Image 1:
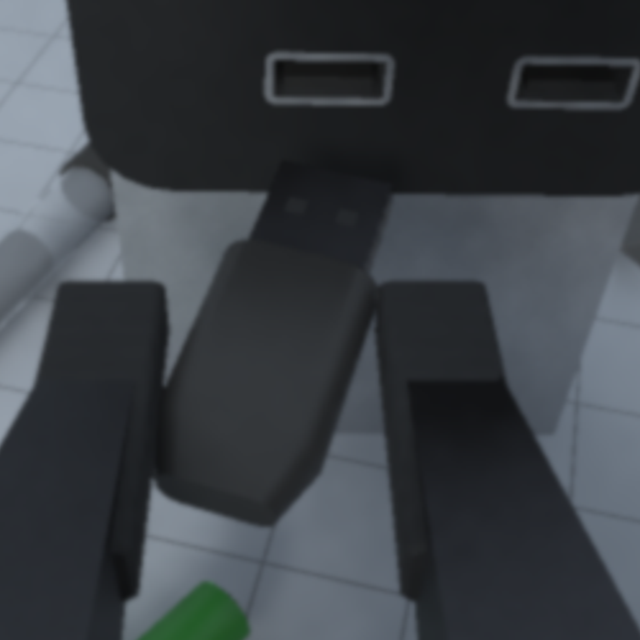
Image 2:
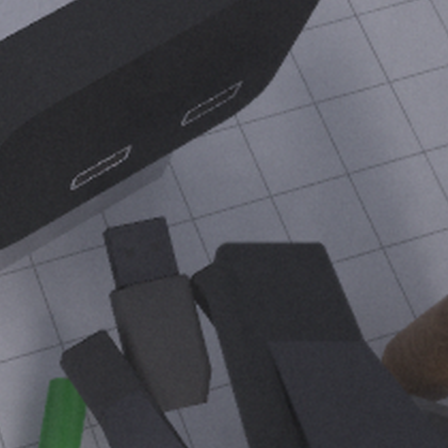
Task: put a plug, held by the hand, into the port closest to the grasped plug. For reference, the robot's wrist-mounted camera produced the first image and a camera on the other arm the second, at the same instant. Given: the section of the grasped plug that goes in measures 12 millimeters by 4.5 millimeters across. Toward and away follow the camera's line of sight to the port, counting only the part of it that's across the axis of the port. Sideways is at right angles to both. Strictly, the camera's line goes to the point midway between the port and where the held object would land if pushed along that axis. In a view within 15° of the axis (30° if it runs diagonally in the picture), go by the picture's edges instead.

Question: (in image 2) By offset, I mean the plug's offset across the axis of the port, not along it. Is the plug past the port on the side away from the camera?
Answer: Yes

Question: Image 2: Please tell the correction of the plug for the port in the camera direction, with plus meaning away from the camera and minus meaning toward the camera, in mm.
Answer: -5.0 mm

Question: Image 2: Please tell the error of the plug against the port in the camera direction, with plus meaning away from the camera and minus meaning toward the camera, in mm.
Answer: +5.0 mm

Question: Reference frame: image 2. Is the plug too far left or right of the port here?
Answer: left

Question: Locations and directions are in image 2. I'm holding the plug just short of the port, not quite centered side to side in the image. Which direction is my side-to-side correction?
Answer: Rightward.

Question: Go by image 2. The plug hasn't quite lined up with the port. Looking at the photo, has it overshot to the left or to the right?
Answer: It has overshot to the left.

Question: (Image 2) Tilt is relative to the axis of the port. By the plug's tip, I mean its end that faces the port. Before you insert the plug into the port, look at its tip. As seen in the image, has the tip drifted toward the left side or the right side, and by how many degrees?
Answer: The right side, 21 degrees

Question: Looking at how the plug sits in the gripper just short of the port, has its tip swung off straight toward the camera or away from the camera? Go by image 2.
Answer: Its tip has swung 4° toward the camera.

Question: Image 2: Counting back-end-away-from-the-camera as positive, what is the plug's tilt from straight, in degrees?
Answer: 4 degrees

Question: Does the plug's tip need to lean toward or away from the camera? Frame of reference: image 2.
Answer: It needs to lean away from the camera.
